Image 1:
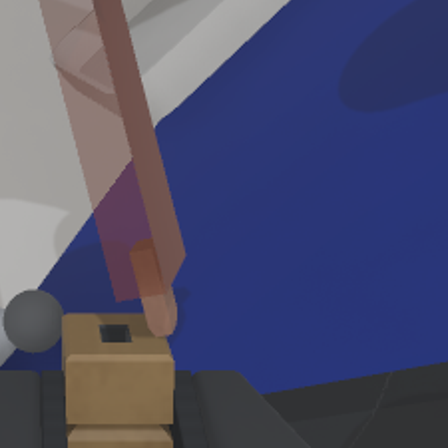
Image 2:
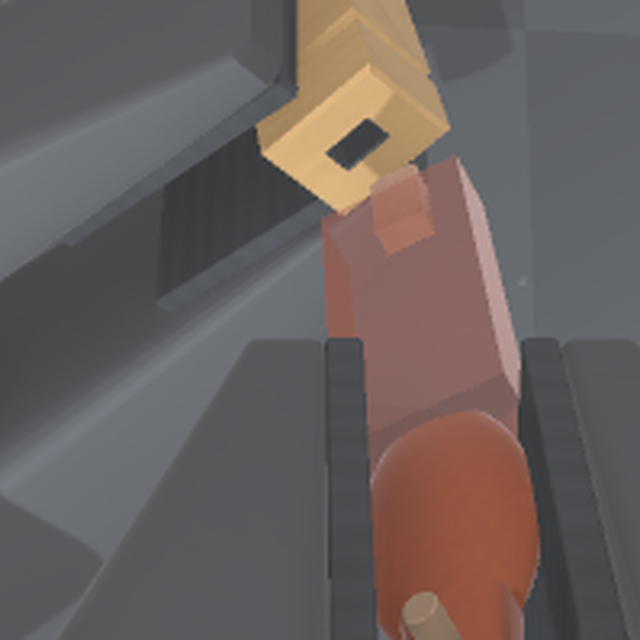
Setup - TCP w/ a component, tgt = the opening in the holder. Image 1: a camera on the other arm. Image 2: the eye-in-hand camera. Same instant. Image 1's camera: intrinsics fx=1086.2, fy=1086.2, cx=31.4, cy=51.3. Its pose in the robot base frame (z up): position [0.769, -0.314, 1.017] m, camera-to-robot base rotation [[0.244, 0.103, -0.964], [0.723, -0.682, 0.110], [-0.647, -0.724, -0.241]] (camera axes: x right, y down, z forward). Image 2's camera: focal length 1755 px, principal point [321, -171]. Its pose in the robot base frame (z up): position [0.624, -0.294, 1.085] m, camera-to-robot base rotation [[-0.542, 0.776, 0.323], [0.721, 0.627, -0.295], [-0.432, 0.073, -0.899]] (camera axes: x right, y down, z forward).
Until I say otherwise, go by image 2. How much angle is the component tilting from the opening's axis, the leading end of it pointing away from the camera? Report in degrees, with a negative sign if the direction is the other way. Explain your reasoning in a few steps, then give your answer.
If it were straight, the component would be seen about 41° from end-on
It's seen about 27° from end-on
Its back end leans 41 - 27 = 14° closer to the camera, so its leading end points farther from the camera
Answer: 14
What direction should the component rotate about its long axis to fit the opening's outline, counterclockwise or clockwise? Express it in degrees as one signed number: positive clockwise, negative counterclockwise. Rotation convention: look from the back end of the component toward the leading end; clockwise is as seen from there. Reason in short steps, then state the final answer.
Across its leading end, its midline runs from [381, 187] to [413, 172]
Matched to the opening, that would run from [384, 191] to [410, 168]
So it's rolled about 17° clockwise
Answer: -17
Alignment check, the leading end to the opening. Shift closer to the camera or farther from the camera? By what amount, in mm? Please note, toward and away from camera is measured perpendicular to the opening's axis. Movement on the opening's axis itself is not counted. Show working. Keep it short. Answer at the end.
Image 2: leading end at [397, 179], opening at [357, 144]
Image 1: leading end at [166, 330], opening at [115, 333]
Let g be the gap along the axis, d the offset away from image 2's camera, and s the offset to the right in image 2
s ≈ 2.1 mm
In image 2 it looks 3.2 mm out along the axis: 0.64 g + 0.77 d - 0.01 s = 3.2
In image 1 it looks 0.4 mm out along the axis: 0.94 g - 0.14 d + 0.32 s = 0.4
Solving: g = 0.3 mm, d = 3.9 mm
Answer: closer, 3.9 mm
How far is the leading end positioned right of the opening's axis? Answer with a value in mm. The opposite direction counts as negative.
2.1
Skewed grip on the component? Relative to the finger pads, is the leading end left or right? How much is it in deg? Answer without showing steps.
left, 1°
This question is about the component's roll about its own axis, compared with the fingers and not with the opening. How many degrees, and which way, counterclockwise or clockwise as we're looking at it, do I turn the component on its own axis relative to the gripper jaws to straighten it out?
28 degrees clockwise
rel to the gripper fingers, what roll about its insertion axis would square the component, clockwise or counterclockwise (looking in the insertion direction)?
clockwise
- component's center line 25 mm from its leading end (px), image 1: [96, 55]
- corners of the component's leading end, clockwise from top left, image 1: [160, 326], [176, 323], [171, 334], [155, 337]
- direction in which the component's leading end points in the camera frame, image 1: [0.25, 0.97, 0.05]
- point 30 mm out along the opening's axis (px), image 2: [449, 471]
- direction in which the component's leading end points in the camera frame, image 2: [-0.03, -0.27, 0.96]
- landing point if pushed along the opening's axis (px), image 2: [396, 177]
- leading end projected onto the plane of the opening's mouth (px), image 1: [166, 333]
